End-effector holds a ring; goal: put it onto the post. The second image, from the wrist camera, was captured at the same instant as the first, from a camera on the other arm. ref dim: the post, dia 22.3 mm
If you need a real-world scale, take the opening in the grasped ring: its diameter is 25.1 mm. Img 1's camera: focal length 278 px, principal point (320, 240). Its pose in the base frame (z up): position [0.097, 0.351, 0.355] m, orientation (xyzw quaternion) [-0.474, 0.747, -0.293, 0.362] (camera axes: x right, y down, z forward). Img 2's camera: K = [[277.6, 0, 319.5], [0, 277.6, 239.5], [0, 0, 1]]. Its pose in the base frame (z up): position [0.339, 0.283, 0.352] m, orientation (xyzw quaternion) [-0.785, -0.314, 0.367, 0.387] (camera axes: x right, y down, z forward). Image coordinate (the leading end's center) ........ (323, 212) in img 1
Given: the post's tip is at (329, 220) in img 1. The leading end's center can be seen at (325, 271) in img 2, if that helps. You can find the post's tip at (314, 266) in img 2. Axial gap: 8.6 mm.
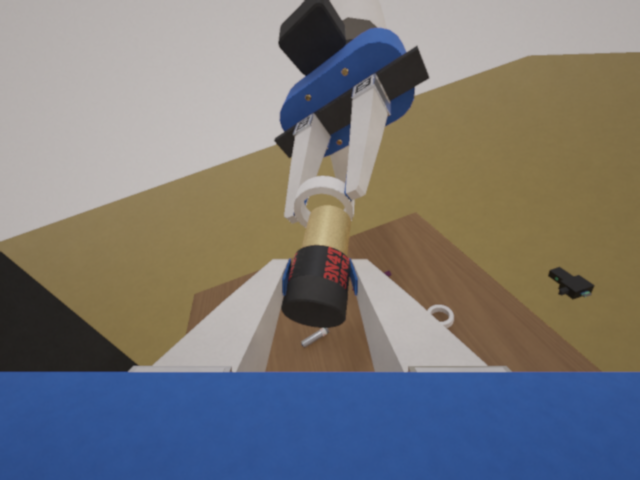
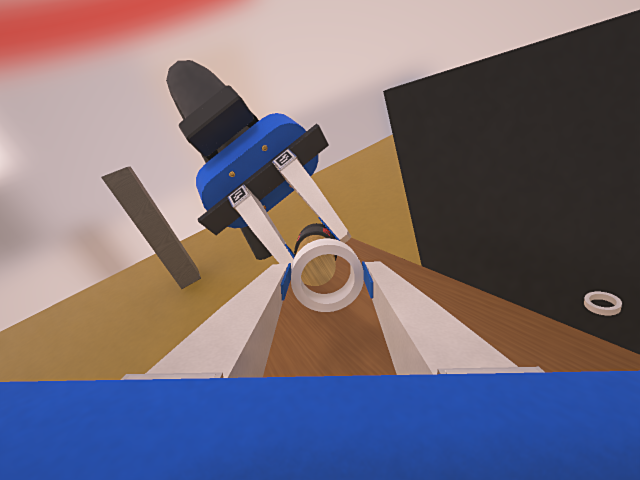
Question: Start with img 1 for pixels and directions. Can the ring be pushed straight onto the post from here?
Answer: Not yet. Tilt the ring's rear end 7° toward the camera, pivoting on its leading end. Move the ring 4.4 mm right and 3.7 mm toward the camera. Then push it straight on.
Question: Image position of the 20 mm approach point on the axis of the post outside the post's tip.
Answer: (334, 194)
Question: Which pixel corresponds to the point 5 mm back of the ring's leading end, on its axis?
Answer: (324, 206)
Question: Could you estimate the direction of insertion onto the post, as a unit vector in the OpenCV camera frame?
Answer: [-0.15, 0.78, -0.60]
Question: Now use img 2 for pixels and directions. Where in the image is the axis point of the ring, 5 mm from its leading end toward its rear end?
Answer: (326, 275)
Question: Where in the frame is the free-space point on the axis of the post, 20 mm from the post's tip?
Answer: (313, 280)
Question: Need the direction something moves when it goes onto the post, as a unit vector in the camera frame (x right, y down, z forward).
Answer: [0.01, -0.23, 0.97]
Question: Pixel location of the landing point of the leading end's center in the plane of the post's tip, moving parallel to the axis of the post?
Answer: (325, 265)
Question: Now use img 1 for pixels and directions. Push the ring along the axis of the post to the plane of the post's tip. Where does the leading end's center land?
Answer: (320, 223)
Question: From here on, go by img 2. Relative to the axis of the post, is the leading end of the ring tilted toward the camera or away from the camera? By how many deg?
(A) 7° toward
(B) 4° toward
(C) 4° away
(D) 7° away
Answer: B
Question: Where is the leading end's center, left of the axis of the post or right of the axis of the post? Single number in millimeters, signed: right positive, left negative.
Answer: 5.7
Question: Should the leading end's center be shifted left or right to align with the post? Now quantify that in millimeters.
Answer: 5.7 mm left
